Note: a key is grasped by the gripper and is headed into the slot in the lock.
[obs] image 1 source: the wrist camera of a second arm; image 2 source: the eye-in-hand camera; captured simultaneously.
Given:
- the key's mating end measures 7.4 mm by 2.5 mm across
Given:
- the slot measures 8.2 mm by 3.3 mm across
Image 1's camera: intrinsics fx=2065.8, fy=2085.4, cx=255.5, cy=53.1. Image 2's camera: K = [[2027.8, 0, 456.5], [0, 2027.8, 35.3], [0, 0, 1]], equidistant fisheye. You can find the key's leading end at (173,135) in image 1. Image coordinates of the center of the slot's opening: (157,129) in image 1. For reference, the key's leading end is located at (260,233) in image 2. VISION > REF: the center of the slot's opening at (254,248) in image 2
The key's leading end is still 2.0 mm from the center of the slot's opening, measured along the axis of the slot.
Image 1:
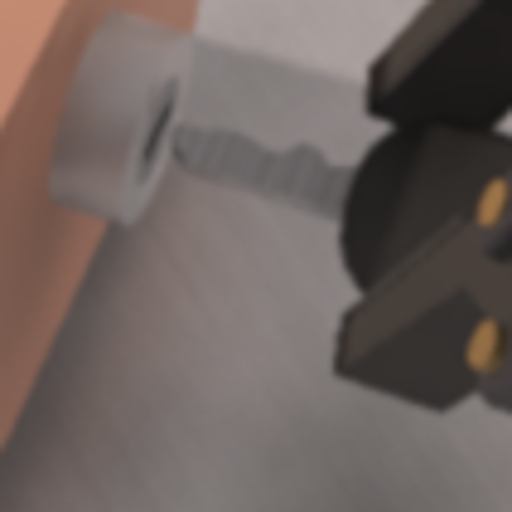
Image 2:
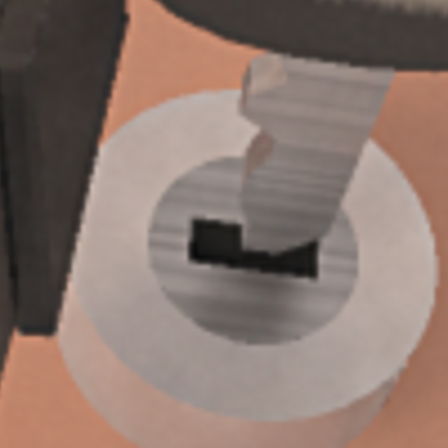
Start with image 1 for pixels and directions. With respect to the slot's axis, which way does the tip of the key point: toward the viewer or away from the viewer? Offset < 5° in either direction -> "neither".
neither

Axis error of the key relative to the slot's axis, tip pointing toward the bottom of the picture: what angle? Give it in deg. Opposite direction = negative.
0

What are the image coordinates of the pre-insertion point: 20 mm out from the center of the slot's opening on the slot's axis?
(319,182)

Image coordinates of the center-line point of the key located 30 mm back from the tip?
(420,213)

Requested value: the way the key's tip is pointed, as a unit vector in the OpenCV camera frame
[-0.94, -0.29, 0.16]

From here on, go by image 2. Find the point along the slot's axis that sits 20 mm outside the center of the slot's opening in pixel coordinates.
(319,72)

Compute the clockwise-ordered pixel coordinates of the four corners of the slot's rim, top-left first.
(191,216), (319,234), (317,280), (187,262)

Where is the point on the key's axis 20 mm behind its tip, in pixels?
(324,52)

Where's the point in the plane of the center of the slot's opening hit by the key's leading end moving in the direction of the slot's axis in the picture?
(254,248)

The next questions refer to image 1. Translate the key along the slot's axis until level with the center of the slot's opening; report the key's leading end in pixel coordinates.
(157,129)
